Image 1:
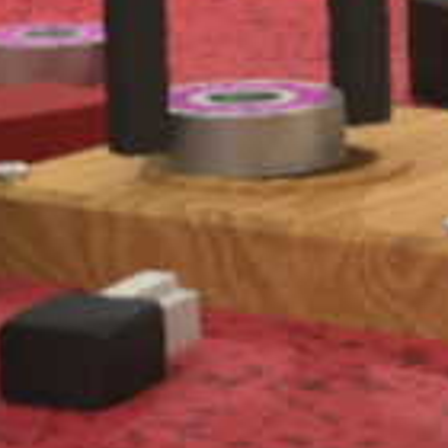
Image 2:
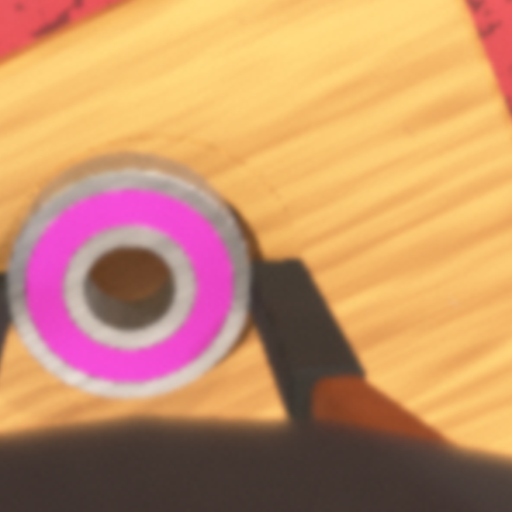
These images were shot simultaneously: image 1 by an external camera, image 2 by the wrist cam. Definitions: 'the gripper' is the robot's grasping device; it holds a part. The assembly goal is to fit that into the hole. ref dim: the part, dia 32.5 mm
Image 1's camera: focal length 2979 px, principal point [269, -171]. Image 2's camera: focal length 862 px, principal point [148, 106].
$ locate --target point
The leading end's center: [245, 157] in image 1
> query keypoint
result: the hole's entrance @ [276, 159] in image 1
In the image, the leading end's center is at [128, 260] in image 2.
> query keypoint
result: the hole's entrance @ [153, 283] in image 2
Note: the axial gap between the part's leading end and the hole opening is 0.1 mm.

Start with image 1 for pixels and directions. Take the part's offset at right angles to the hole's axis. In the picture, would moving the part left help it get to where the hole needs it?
No
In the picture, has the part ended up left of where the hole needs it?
Yes
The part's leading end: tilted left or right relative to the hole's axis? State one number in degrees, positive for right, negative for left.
0.0
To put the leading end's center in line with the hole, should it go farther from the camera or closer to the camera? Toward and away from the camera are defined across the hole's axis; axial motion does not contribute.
closer
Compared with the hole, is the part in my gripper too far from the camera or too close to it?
It's too far from the camera.
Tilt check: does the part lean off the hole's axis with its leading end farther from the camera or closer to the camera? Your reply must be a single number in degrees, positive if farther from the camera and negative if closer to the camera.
0.0
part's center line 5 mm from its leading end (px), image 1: [244, 127]
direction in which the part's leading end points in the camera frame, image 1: [0.03, 1.00, 0.08]
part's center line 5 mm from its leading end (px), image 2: [129, 274]
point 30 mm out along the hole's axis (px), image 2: [165, 394]
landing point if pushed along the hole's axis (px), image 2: [128, 259]
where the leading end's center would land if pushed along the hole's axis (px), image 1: [245, 158]
